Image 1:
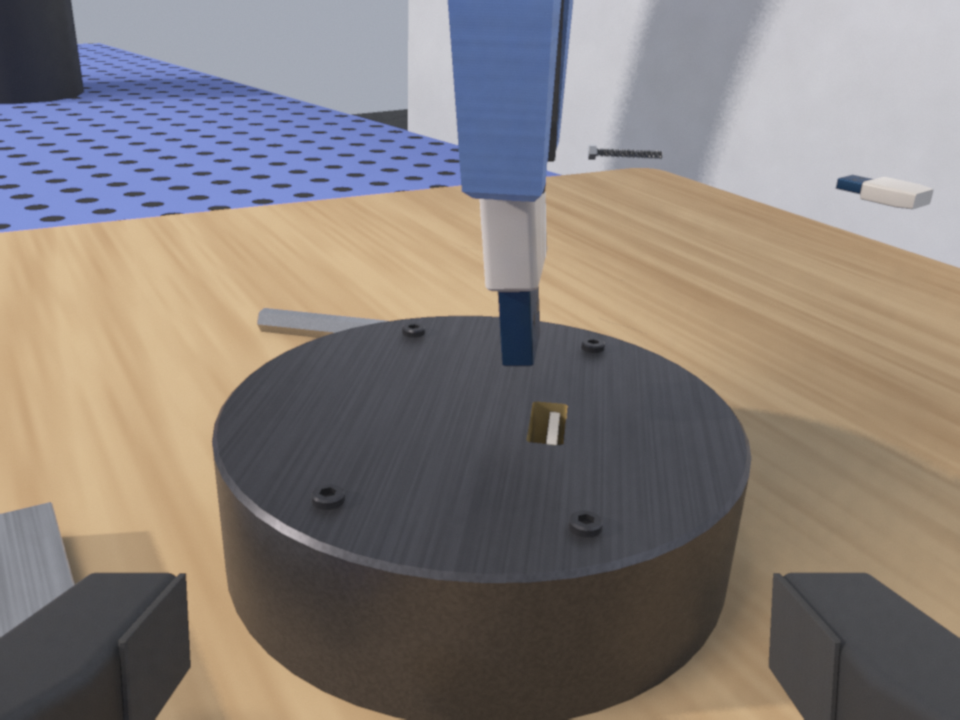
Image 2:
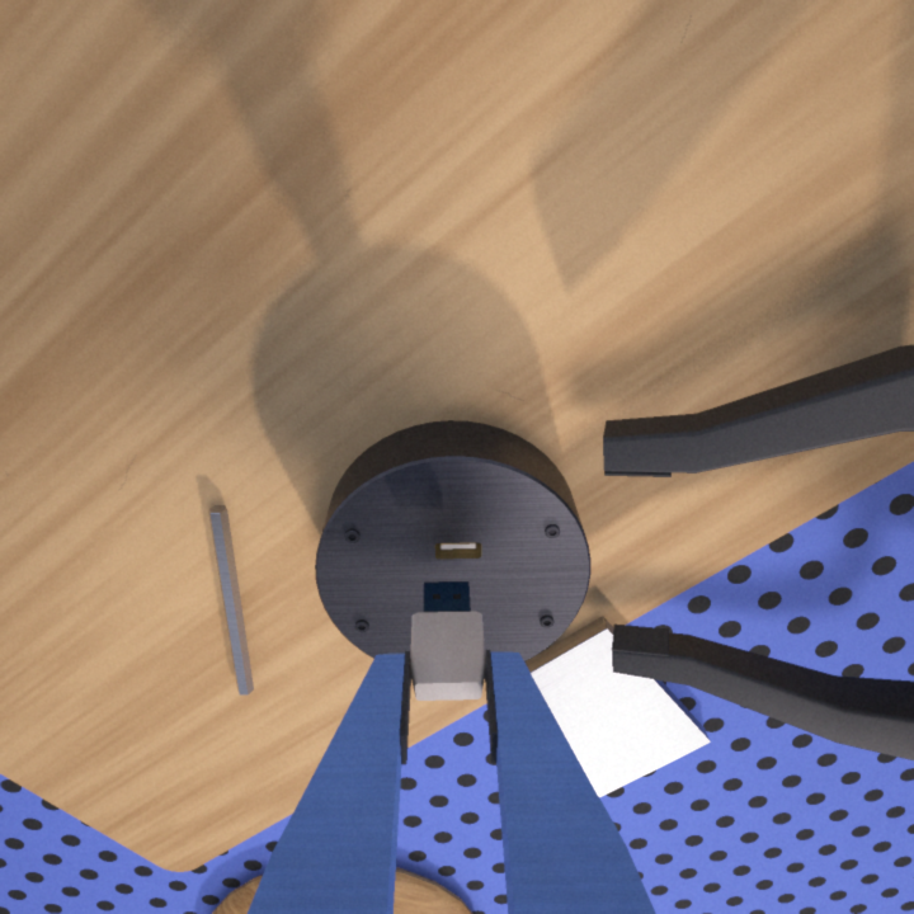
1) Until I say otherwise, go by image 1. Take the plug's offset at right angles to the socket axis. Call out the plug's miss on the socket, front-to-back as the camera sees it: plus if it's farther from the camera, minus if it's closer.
+3.6 mm

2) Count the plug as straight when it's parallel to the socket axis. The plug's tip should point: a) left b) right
a

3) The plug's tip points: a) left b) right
b

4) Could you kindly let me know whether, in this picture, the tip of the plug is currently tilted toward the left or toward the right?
The tip is tilted toward the right.

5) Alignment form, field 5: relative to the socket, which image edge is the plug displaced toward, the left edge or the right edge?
Left edge

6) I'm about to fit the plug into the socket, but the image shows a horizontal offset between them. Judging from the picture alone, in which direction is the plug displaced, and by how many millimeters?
Left, 4.5 mm.

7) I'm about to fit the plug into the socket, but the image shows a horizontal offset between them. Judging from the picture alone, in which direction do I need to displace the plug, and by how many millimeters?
Right, 4.5 mm.
